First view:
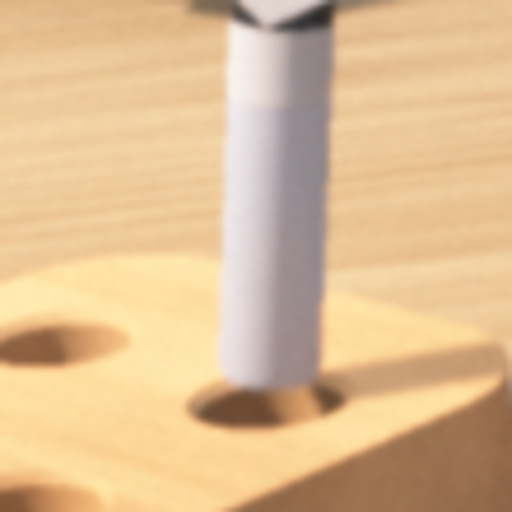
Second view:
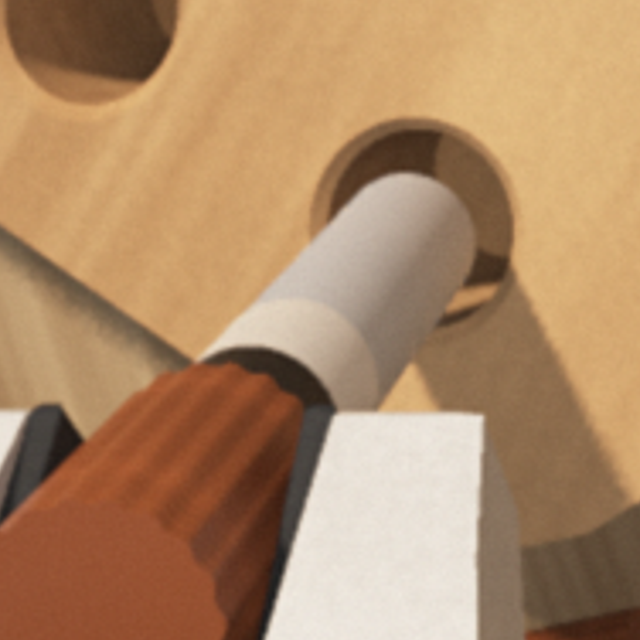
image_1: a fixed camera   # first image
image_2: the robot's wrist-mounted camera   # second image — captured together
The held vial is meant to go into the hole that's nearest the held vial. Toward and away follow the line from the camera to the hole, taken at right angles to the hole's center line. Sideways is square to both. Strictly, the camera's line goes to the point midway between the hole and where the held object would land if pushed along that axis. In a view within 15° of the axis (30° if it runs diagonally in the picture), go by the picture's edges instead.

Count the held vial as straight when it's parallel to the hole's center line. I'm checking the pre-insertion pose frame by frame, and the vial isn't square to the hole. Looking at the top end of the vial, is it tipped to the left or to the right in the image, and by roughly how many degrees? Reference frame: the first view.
To the right, about 7°
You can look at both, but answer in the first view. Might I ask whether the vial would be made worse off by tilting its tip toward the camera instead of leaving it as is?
Yes
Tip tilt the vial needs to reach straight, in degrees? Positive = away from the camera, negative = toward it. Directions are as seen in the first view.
+4°
